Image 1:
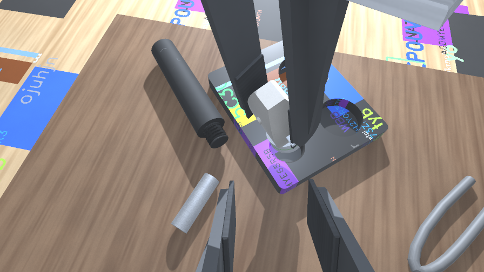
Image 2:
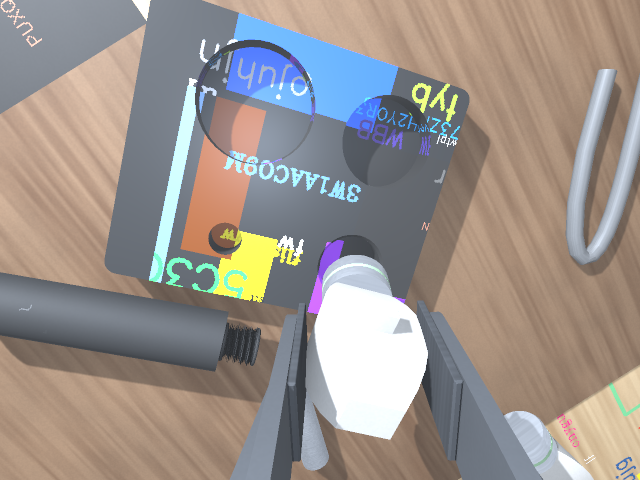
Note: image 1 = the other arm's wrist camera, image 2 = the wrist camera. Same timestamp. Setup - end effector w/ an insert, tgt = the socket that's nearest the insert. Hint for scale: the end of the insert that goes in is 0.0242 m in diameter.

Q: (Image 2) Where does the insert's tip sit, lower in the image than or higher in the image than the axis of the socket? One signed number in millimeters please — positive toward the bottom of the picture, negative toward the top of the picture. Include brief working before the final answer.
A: Leading end at (354, 281), socket at (350, 267)
Gap along the axis ≈ 14.1 mm
Pushed straight in, it lands at (346, 270)
Its miss has a component of 3.0 px toward the bottom of the picture
Scale that way ≈ 2.38 px/mm
Offset = 3.0 / 2.38 = 1.3 mm
So: +1.3

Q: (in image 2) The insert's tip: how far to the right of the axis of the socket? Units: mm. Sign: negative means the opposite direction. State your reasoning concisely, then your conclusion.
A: Leading end at (354, 281), socket at (350, 267)
Gap along the axis ≈ 14.1 mm
Pushed straight in, it lands at (346, 270)
Its miss has a component of 3.7 px to the left
Scale that way ≈ 2.44 px/mm
Offset = 3.7 / 2.44 = 1.5 mm
So: -1.5

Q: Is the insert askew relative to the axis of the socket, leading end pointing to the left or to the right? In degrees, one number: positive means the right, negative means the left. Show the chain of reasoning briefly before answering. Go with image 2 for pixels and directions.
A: Leading end at (354, 281)
50 mm back along its center line: (366, 389)
If it were straight, that would be at (401, 346)
The difference has a component of 30.2 px to the left
At about 3.83 px/mm, that's 30.2 / 3.83 = 7.9 mm
Its back end leans asin(7.9 / 50) = 9° that way, so its leading end points to the right
So: +9

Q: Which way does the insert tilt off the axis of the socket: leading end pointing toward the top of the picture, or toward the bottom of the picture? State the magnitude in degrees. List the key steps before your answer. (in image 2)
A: Leading end at (354, 281)
50 mm back along its center line: (366, 389)
If it were straight, that would be at (401, 346)
The difference has a component of 44.7 px toward the bottom of the picture
At about 3.57 px/mm, that's 44.7 / 3.57 = 12.5 mm
Its back end leans asin(12.5 / 50) = 14° that way, so its leading end points toward the top of the picture
So: up, 14 deg
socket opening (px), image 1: (287, 146)
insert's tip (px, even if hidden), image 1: (286, 137)
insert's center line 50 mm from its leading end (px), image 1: (272, 103)
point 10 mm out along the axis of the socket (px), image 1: (288, 140)
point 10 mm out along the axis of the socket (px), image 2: (356, 274)
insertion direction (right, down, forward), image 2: [-0.15, -0.22, 0.96]
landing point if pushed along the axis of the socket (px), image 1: (284, 145)
